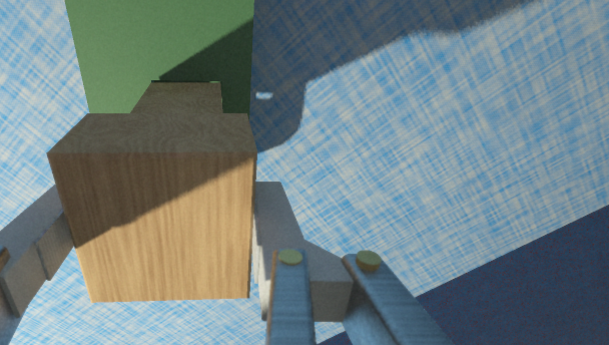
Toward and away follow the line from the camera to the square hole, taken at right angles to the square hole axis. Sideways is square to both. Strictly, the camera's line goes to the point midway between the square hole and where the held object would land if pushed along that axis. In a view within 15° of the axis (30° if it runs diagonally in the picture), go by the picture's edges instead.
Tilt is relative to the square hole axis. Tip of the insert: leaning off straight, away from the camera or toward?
Away

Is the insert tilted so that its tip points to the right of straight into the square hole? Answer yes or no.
no

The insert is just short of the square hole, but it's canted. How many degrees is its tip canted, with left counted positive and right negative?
+2°

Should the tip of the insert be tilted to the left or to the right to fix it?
The tip should be tilted to the right.
